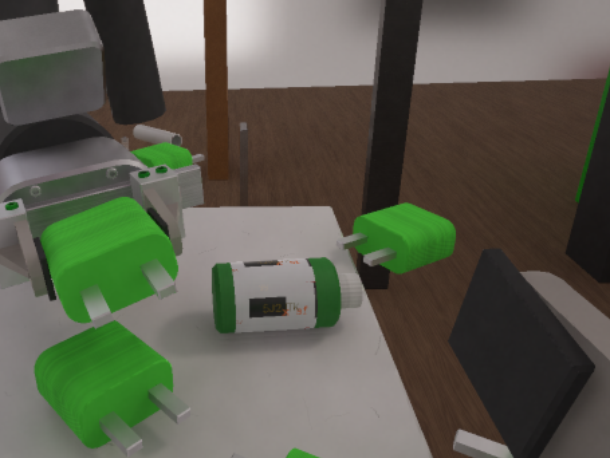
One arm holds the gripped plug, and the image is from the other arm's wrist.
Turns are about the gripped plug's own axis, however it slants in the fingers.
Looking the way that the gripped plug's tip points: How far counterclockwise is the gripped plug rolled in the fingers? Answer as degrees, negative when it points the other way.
-8.2

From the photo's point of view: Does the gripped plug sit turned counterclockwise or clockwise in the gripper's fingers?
counterclockwise

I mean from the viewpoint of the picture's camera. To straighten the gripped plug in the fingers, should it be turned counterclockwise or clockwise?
clockwise

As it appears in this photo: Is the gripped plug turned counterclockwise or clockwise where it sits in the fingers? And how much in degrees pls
counterclockwise, 8.2 degrees

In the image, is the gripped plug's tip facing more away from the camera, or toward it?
toward
